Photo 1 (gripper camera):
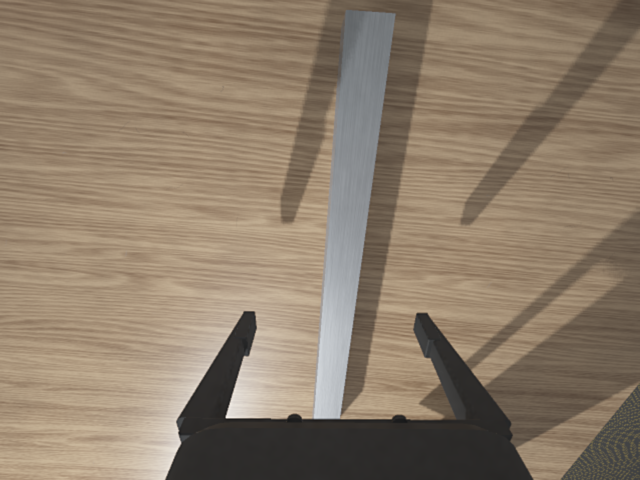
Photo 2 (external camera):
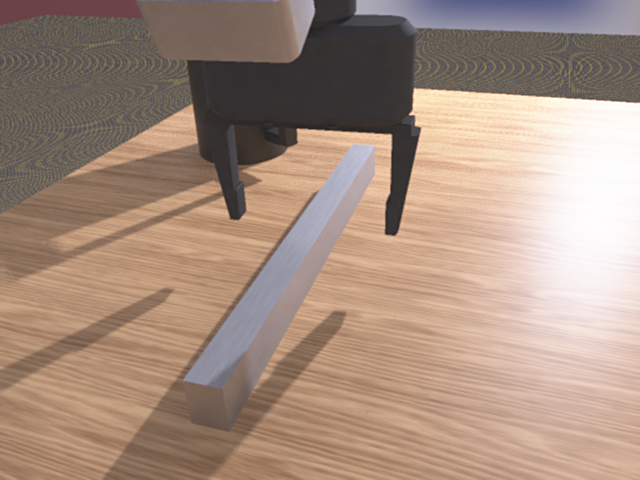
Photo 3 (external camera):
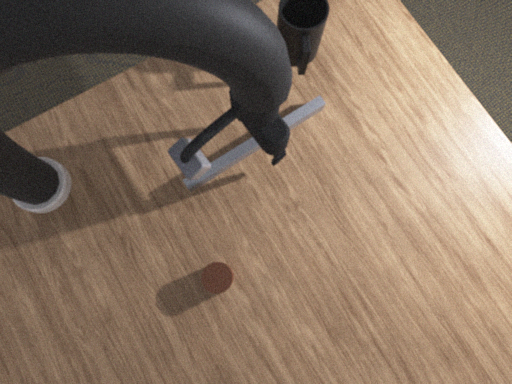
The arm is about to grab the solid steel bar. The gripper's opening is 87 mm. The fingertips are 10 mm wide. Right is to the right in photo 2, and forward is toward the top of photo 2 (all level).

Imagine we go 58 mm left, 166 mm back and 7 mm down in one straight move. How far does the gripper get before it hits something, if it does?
All the way
